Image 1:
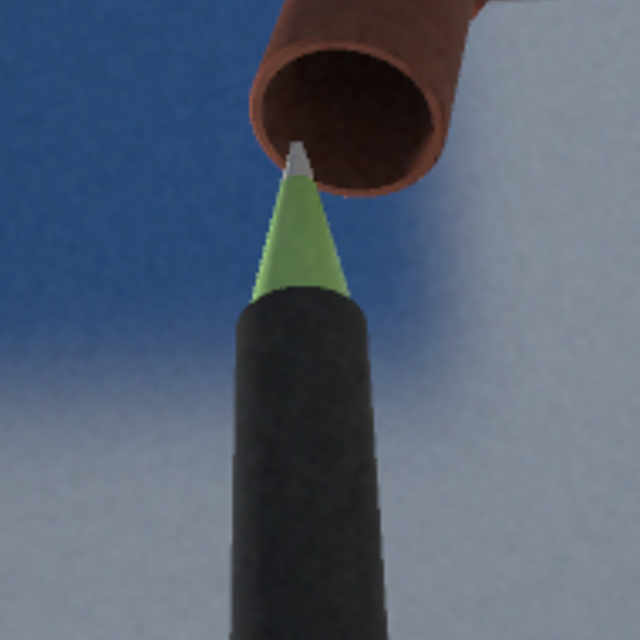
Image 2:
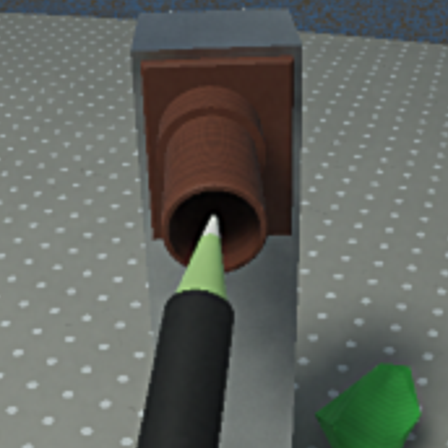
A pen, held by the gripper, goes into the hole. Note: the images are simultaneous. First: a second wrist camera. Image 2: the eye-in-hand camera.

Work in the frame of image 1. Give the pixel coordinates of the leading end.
(297, 145)
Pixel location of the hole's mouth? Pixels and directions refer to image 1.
(346, 121)
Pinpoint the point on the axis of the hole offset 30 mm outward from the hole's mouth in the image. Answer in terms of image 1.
(281, 345)
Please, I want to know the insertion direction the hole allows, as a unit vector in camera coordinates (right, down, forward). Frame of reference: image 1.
[0.14, -0.57, 0.81]
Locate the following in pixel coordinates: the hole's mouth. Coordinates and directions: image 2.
(214, 231)
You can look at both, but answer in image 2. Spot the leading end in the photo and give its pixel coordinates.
(214, 219)
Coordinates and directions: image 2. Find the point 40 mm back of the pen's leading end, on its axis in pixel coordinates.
(185, 402)
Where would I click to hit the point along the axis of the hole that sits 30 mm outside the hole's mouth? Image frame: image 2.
(218, 331)
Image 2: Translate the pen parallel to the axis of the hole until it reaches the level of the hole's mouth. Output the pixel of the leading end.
(213, 210)
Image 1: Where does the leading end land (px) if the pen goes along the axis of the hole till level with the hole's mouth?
(303, 125)
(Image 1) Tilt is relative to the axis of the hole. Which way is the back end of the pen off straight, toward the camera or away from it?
Away from the camera, by 2°.
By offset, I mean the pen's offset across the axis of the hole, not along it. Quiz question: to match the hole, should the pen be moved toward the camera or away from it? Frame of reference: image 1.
Toward it
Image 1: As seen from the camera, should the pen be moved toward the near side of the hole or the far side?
near
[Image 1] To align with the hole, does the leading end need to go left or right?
Right
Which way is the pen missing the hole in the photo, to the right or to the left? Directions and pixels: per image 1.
It's missing it to the left.
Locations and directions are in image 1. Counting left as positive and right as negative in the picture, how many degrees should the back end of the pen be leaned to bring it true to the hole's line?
13°
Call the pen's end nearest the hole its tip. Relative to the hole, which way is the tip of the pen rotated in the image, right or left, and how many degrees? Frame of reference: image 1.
Left, 13 degrees
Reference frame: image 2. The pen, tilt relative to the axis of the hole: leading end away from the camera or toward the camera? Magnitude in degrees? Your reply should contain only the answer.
Toward, 11°
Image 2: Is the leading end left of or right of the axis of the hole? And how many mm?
0.0 mm
